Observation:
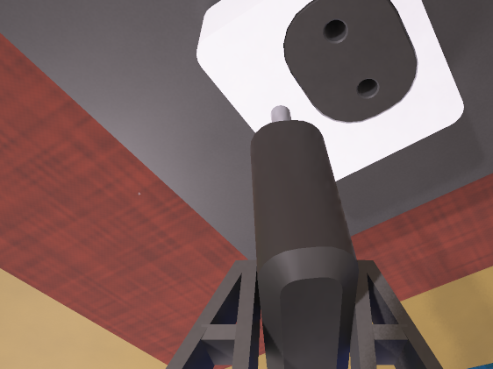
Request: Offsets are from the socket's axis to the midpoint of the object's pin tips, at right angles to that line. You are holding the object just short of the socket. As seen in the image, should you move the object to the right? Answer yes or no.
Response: Yes
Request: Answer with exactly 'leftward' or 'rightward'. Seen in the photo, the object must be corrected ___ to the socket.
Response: rightward
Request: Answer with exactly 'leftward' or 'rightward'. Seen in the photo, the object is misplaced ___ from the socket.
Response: leftward
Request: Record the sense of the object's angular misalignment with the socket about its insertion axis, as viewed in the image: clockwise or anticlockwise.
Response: clockwise
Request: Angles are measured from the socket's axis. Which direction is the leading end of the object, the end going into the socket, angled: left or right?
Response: left
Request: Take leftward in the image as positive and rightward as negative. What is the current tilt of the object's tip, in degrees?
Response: 3°
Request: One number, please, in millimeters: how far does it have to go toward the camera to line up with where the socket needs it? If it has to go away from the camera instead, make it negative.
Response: +5.5 mm
